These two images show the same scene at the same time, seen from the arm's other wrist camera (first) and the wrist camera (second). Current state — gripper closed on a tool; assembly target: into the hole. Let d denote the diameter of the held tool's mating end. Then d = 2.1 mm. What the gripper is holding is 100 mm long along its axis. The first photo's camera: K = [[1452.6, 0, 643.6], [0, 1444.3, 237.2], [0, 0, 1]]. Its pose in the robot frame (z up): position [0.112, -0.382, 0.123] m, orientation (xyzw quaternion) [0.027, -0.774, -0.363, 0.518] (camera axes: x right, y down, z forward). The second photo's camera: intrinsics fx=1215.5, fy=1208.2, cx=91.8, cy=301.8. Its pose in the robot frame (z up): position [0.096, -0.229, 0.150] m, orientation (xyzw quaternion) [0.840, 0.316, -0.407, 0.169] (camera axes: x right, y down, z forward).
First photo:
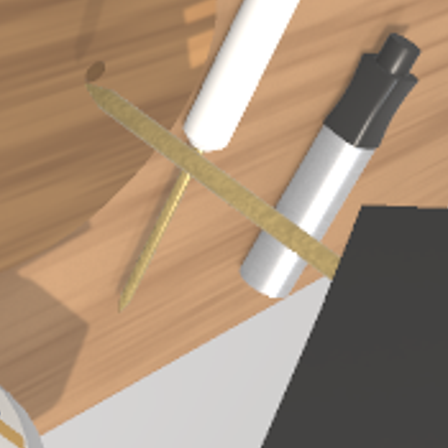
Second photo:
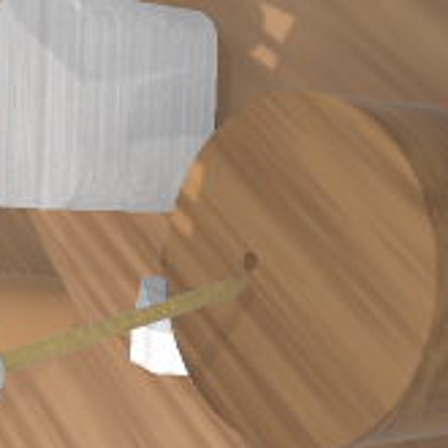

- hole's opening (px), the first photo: (95, 71)
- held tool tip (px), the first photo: (86, 84)
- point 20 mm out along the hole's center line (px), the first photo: (246, 192)
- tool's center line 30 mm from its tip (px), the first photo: (301, 243)
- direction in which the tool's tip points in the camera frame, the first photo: [-0.77, -0.50, 0.40]
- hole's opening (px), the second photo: (250, 261)
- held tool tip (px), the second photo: (250, 281)
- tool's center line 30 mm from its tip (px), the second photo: (51, 347)
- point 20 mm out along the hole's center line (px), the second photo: (122, 262)
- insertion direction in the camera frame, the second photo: [0.79, -0.03, 0.61]
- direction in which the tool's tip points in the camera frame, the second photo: [0.77, -0.24, 0.59]
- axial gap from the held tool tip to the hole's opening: 2 mm
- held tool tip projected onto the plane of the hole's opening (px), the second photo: (260, 281)
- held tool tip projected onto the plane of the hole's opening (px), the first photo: (73, 73)
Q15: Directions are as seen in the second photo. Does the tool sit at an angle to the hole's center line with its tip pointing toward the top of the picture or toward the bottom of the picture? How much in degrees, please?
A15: up, 13 degrees
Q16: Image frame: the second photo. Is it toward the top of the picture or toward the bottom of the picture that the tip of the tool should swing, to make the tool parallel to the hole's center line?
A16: down
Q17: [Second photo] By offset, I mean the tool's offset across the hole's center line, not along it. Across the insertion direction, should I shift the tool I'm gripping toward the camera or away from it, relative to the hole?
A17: I should shift it away from the camera.
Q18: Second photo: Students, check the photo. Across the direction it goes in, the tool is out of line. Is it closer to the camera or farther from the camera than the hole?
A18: Closer
